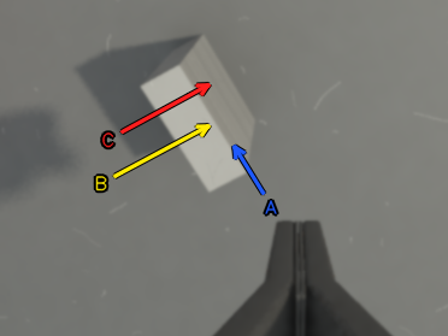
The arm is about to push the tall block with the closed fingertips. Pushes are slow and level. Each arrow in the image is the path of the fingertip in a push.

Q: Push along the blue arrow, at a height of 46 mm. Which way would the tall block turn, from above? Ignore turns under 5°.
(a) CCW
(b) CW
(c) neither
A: c
